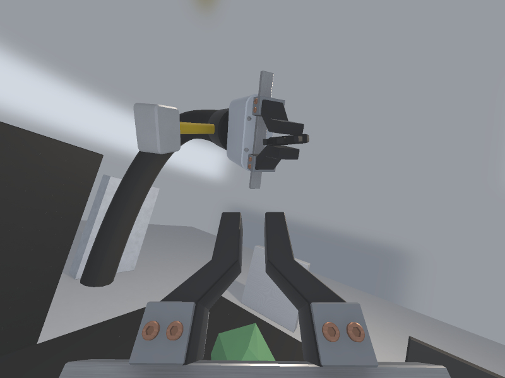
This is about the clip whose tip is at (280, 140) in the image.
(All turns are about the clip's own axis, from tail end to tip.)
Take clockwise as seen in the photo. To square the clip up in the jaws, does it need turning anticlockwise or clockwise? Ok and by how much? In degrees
Clockwise, 12 degrees
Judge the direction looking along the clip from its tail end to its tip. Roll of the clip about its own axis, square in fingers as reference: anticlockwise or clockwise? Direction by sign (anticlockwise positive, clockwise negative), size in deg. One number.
-12
